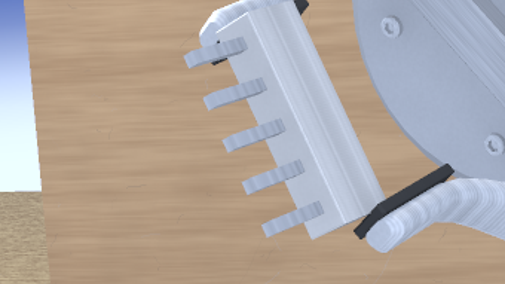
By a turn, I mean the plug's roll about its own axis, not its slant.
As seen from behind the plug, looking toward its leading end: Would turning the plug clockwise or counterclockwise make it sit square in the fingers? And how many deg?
clockwise, 16°

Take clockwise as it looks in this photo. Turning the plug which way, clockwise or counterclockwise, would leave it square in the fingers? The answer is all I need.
counterclockwise
